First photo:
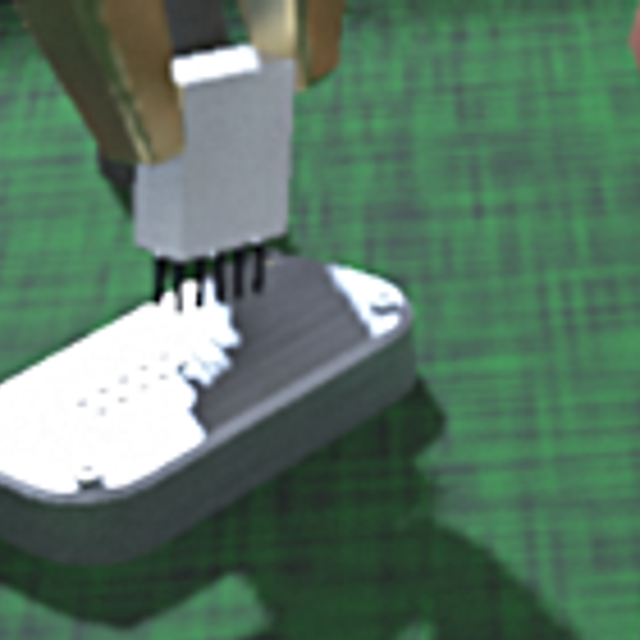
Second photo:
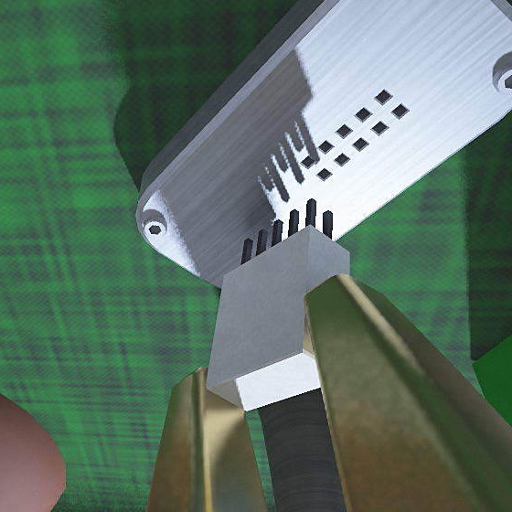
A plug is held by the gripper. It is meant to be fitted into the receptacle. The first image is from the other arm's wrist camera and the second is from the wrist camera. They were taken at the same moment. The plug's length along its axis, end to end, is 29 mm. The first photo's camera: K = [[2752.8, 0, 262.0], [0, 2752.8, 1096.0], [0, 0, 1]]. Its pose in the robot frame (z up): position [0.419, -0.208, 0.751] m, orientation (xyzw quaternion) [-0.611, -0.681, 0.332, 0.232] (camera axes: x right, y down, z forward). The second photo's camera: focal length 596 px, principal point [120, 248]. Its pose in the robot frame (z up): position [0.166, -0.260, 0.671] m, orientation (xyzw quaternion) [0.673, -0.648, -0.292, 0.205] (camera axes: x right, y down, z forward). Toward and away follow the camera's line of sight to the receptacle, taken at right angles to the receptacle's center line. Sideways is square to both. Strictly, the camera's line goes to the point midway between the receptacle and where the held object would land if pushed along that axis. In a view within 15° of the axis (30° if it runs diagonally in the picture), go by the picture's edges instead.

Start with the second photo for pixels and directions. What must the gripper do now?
Tilt the plug's tail end 10° right and 7° to the near side, pivoting on its leading end. Move the plug 12.1 mm right and 11.8 mm to the near side. Then slide it straight in.
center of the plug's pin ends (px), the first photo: [208, 300]
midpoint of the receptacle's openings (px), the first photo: [133, 383]
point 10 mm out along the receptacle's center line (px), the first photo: [123, 307]
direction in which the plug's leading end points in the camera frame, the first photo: [-0.05, 0.83, 0.56]
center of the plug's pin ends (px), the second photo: [286, 227]
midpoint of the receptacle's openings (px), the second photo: [352, 138]
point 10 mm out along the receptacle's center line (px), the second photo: [364, 176]
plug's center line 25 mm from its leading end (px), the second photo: [274, 361]
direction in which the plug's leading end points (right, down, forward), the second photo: [0.24, -0.76, 0.61]
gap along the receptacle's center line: 3.1 mm
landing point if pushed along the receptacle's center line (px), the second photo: [285, 215]
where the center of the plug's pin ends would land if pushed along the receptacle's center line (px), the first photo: [211, 323]

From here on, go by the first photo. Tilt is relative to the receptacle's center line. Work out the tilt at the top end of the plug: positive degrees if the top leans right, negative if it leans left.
+9°

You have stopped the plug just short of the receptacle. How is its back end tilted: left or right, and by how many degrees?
Right, 9°
